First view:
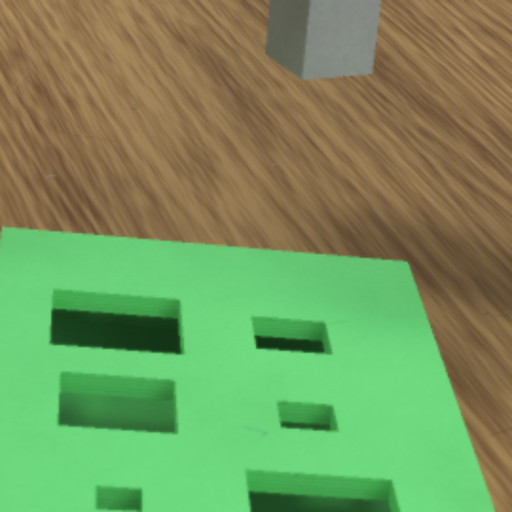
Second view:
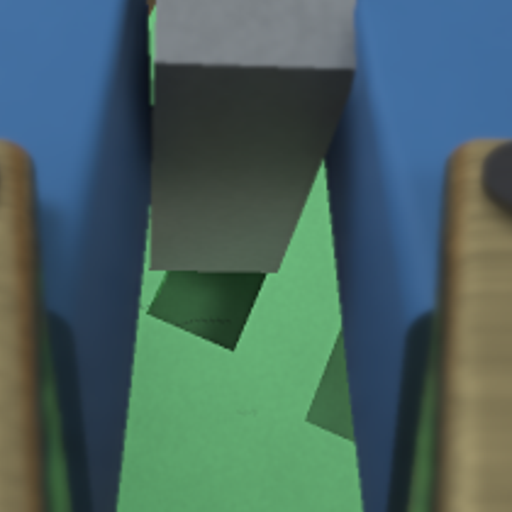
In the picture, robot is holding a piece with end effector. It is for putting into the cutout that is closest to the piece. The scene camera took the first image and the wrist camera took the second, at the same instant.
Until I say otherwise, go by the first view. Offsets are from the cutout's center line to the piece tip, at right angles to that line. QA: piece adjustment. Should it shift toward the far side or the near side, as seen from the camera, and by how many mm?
Near side, 3 mm

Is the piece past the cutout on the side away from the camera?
Yes

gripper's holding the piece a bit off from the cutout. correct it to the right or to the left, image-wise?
to the right
